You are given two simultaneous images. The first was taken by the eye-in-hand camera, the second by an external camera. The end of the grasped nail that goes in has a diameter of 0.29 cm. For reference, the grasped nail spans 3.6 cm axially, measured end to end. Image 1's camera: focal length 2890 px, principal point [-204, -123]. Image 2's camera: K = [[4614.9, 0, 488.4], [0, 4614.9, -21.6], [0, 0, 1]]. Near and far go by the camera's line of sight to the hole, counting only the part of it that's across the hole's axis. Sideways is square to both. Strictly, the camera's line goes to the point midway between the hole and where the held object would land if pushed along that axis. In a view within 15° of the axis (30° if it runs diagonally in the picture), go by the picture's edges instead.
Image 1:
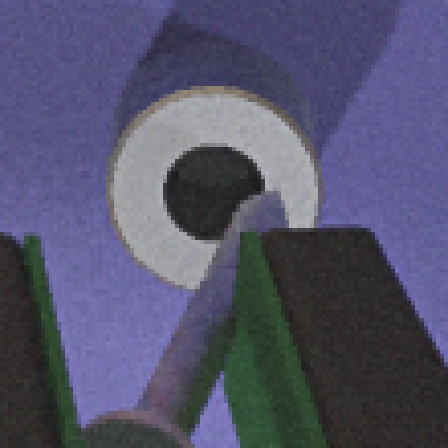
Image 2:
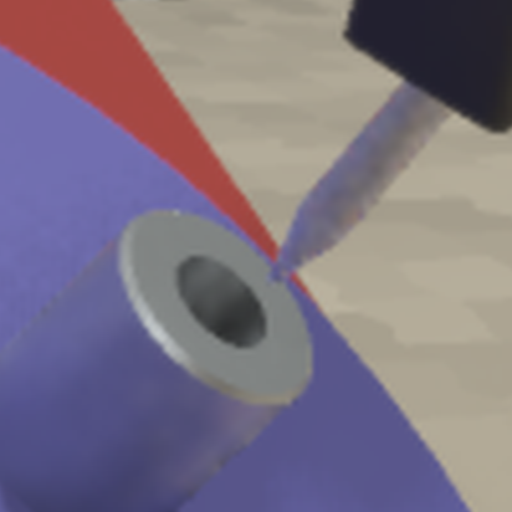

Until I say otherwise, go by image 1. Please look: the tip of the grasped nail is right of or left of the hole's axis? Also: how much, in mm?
Right, 3.3 mm
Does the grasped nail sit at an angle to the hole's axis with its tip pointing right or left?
Right
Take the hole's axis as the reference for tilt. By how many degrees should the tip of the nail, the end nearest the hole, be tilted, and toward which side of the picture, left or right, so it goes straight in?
12° to the left
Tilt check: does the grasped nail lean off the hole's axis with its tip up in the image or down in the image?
Up
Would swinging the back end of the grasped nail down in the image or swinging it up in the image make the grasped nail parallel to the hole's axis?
Up
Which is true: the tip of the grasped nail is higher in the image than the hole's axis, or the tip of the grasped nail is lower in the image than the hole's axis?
Higher
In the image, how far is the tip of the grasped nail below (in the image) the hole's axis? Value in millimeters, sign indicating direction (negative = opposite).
-1.4
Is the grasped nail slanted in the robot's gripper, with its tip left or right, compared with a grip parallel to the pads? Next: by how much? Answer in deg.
Right, 23°
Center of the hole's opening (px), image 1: [214, 193]
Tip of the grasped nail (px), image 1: [276, 193]
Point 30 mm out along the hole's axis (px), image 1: [221, 359]
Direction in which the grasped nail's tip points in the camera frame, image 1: [0.33, -0.26, 0.91]
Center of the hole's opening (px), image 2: [221, 301]
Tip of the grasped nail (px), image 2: [269, 283]
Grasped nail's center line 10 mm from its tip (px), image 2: [394, 135]
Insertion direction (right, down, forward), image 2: [-0.63, 0.62, 0.46]
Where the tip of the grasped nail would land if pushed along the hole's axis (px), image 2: [209, 342]
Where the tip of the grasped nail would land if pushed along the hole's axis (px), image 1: [273, 170]
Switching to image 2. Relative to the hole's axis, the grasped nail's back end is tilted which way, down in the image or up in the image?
Up
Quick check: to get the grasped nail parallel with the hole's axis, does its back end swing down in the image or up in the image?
Down
